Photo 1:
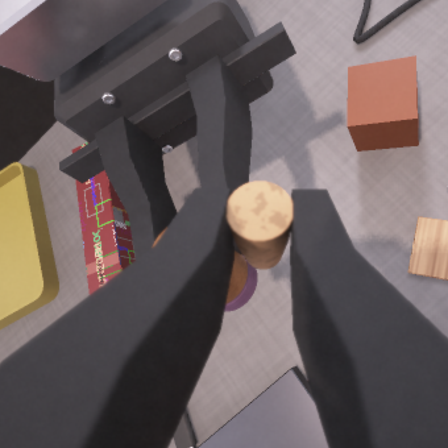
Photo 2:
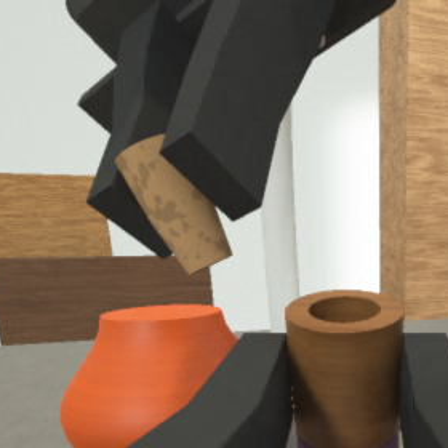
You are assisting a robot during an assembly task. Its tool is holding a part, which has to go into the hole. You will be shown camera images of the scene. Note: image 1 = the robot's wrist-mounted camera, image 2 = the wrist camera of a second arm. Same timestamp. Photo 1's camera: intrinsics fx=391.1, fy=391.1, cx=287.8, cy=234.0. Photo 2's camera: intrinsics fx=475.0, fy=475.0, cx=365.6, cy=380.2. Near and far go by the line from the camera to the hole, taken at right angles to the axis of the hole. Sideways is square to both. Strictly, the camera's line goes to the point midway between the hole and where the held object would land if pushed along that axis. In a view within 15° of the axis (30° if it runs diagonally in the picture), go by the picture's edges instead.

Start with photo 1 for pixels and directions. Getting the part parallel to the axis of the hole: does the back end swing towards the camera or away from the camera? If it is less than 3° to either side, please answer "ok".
away
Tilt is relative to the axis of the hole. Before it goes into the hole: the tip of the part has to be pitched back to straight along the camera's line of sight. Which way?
Toward the lens
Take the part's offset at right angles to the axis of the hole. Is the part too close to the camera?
Yes.
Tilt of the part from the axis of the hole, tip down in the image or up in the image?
down
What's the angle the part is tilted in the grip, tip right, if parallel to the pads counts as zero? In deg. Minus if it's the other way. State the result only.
0
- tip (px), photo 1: [263, 251]
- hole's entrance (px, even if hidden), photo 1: [177, 251]
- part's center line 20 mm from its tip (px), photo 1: [260, 218]
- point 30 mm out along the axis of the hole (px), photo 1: [100, 207]
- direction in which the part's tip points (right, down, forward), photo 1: [-0.03, 0.40, 0.91]
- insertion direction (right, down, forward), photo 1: [0.40, 0.40, 0.82]
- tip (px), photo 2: [211, 264]
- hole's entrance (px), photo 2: [344, 308]
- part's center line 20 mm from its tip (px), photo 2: [160, 170]
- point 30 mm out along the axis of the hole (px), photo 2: [339, 124]
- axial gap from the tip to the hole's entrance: 4 mm
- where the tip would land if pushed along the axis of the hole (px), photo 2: [214, 281]
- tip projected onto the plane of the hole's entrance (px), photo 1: [269, 256]
